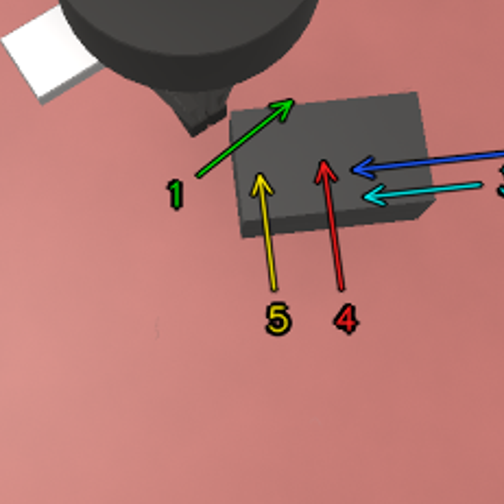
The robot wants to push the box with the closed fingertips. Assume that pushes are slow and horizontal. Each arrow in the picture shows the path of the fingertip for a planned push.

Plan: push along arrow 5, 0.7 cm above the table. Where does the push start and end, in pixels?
From (274, 289) to (259, 176)

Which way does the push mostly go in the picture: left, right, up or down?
up

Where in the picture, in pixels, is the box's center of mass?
(326, 166)

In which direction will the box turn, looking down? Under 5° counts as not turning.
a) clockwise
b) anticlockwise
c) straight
a
